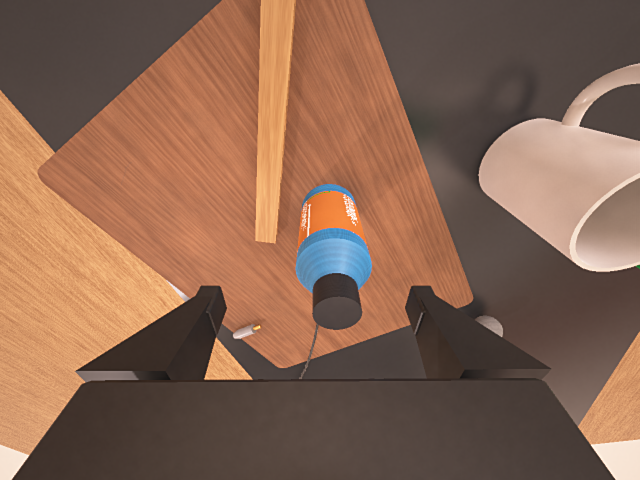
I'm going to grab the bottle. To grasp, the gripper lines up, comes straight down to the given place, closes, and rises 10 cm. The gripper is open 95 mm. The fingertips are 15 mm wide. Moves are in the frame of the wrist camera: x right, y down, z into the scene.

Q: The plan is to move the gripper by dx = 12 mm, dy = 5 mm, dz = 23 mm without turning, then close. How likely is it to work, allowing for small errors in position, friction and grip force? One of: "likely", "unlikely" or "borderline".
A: likely

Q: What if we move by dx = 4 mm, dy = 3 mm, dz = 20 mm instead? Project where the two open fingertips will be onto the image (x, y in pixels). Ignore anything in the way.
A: [243, 295] and [403, 294]

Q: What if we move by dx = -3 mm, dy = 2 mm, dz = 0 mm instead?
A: [218, 301] and [401, 300]

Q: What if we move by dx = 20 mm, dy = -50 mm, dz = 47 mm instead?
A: [278, 211] and [413, 212]

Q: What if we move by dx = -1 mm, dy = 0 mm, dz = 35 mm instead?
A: [242, 284] and [387, 284]
